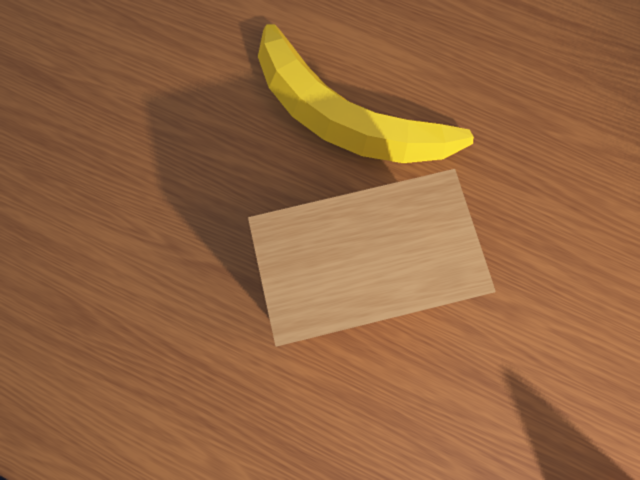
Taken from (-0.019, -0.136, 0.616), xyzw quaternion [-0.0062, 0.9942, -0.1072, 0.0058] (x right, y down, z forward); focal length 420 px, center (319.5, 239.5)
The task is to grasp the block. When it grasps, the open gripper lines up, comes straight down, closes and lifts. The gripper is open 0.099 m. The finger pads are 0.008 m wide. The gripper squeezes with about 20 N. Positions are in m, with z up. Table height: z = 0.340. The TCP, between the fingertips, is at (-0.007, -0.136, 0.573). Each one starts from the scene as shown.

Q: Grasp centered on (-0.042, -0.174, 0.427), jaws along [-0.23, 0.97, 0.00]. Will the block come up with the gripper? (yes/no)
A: no

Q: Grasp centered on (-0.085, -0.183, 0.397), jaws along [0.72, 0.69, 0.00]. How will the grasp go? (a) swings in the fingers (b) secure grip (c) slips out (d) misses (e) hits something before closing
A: e

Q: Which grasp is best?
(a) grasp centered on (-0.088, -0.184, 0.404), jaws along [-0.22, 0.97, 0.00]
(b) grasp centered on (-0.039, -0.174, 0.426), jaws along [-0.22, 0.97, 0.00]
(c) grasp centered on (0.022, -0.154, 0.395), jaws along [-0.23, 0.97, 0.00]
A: (a)

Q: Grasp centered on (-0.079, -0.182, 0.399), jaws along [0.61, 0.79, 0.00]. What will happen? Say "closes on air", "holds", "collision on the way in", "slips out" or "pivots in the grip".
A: collision on the way in
